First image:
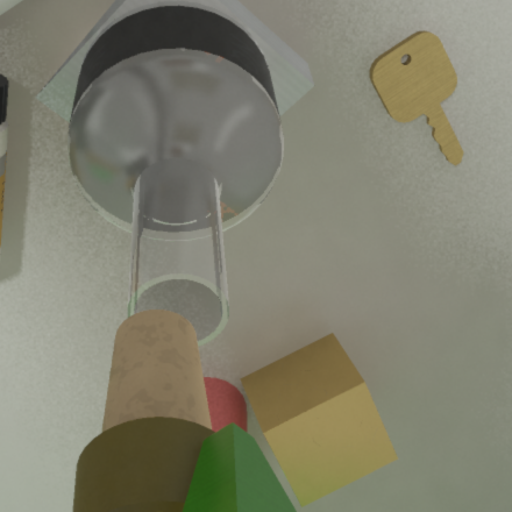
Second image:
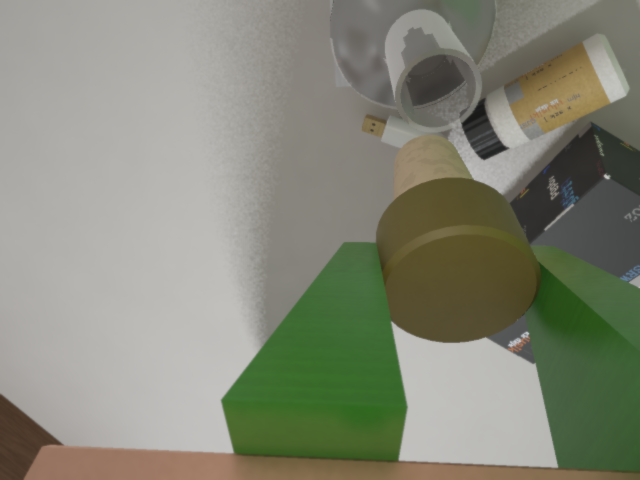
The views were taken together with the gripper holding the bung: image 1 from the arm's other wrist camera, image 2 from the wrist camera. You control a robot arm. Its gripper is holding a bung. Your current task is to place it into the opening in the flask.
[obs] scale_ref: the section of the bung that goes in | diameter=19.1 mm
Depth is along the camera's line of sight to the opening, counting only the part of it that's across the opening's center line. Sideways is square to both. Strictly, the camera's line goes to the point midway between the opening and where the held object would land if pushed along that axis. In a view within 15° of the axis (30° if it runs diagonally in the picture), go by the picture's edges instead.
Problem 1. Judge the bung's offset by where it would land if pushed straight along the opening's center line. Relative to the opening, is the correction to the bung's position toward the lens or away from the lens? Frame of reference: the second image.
Toward the lens

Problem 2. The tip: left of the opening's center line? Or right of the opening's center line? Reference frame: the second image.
Left

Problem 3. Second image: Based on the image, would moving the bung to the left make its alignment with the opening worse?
Yes

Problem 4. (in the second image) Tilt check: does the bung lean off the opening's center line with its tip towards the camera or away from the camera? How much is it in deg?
1° away

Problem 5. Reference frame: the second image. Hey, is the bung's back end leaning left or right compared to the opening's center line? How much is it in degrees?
1° left
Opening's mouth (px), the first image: [178, 312]
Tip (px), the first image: [155, 339]
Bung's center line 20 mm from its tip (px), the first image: [156, 421]
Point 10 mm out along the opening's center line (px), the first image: [178, 345]
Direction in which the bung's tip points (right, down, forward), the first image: [-0.04, -0.55, 0.84]
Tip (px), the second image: [426, 164]
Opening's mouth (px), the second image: [437, 92]
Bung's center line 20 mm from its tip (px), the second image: [437, 208]
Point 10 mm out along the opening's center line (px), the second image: [443, 106]
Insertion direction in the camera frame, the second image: [0.05, -0.61, 0.79]
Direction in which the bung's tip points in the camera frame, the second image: [0.07, -0.60, 0.80]
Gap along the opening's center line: 19.4 mm
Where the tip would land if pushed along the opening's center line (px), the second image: [417, 131]
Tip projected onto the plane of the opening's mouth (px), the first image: [156, 275]
